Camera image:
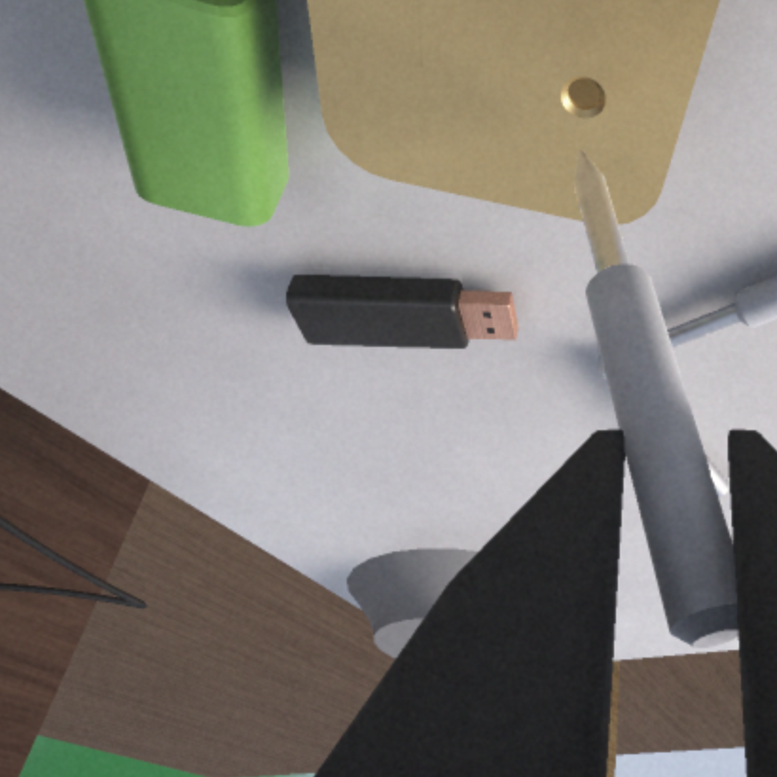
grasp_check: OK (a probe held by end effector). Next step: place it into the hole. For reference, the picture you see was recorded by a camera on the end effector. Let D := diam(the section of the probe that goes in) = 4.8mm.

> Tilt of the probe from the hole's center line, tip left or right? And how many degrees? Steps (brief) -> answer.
Tip at (580, 151)
50 mm back along its center line: (654, 414)
If it were straight, that would be at (551, 410)
The difference has a component of 103.0 px right
At about 8.29 px/mm, that's 103.0 / 8.29 = 12.4 mm
Its rear end leans asin(12.4 / 50) = 14° that way, so its tip points left
=> 14° left
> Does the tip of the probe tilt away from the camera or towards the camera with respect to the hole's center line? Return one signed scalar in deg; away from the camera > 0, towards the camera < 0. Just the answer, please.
0
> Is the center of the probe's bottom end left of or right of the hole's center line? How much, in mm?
0.5 mm right
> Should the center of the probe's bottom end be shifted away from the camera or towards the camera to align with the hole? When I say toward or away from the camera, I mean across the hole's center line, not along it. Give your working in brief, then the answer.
Tip at (580, 151), hole at (583, 97)
Gap along the axis ≈ 7.4 mm
Pushed straight in, it lands at (584, 122)
Its miss has a component of 24.5 px away from the camera
Scale that way ≈ 5.82 px/mm
Offset = 24.5 / 5.82 = 4.2 mm
=> Towards
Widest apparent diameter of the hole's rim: 34 px
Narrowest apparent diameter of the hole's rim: 30 px
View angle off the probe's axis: 38°
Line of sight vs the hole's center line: 32°
